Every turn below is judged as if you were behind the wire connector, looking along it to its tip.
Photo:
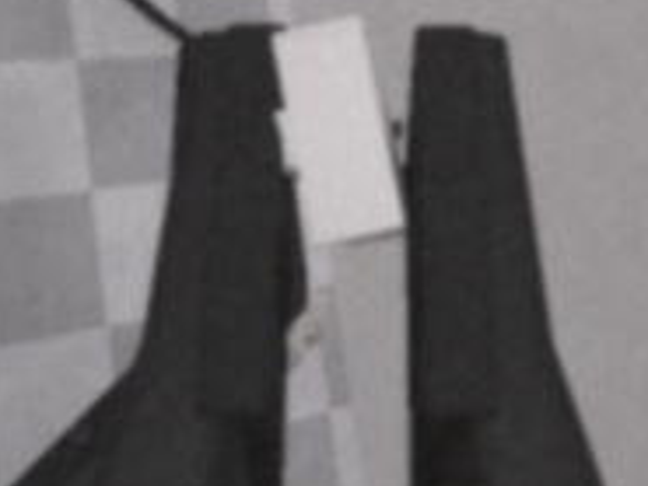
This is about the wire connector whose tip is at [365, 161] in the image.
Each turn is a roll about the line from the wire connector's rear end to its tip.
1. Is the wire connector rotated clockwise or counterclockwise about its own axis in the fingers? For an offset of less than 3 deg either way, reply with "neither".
counterclockwise

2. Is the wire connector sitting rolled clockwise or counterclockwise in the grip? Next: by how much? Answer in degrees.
12 deg counterclockwise
